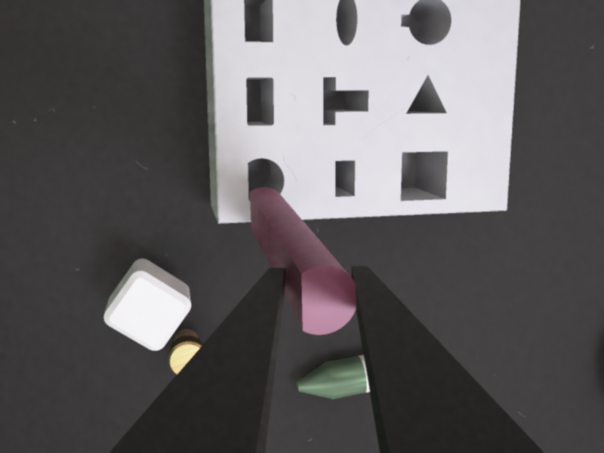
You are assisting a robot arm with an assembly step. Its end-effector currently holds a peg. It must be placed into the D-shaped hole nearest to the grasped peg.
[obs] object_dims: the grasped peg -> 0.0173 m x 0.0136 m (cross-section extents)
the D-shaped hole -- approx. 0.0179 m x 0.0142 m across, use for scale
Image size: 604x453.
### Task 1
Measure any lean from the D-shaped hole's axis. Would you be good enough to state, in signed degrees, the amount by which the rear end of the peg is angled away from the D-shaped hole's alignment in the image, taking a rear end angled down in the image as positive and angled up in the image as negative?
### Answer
+3°
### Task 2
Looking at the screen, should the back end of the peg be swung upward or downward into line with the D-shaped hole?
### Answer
upward
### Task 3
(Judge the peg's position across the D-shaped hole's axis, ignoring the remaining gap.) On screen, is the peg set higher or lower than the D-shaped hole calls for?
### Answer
lower
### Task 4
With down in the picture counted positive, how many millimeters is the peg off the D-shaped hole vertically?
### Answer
9.7 mm
